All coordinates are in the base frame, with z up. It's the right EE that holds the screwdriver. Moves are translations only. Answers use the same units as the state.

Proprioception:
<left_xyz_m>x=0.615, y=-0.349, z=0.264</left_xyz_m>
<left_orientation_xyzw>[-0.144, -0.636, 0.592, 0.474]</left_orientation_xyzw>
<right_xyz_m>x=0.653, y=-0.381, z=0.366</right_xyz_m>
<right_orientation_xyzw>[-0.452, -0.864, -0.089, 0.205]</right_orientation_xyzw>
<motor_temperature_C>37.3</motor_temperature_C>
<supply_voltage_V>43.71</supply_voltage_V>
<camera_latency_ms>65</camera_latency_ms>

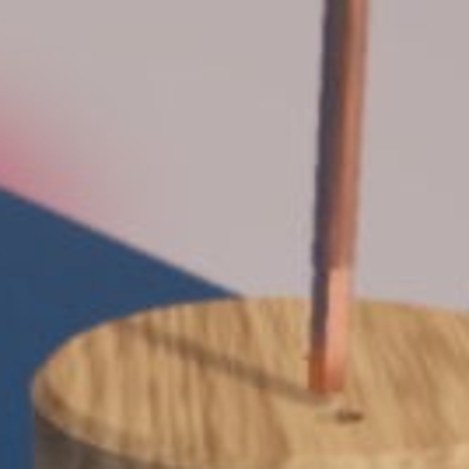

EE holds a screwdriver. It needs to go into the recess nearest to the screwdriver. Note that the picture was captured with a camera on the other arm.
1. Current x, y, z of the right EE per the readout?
x=0.653, y=-0.381, z=0.366
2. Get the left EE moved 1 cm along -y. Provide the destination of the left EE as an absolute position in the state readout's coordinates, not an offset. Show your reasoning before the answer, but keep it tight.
Now at x=0.615, y=-0.349, z=0.264
Move by x=0.000, y=-0.010, z=0.000
x: 0.615 + 0.000 = 0.615
y: -0.349 - 0.010 = -0.359
z: 0.264 + 0.000 = 0.264
Final answer: x=0.615, y=-0.359, z=0.264
